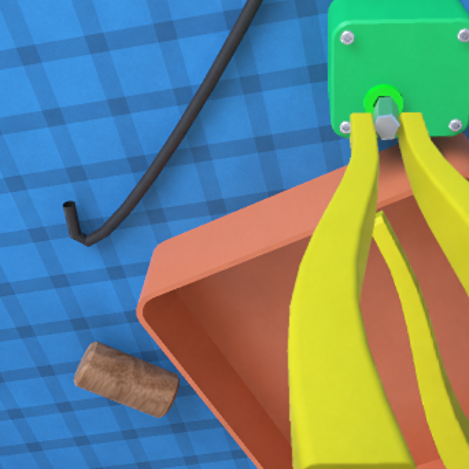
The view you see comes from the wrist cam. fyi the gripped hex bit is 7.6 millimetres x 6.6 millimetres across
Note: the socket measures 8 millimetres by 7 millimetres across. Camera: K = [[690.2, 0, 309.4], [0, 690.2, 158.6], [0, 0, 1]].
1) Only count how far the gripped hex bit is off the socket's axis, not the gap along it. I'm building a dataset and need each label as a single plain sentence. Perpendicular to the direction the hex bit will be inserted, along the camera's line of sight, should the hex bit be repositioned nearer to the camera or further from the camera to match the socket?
It should be repositioned further from the camera.

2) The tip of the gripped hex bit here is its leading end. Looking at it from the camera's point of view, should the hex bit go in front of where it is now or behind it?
behind

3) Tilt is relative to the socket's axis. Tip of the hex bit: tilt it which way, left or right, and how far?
2.0° to the left

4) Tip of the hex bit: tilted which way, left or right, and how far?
2.0° to the right

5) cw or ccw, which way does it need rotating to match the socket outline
cw

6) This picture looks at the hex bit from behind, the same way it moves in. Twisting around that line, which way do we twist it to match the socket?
Clockwise.

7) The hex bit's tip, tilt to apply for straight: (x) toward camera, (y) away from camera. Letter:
x
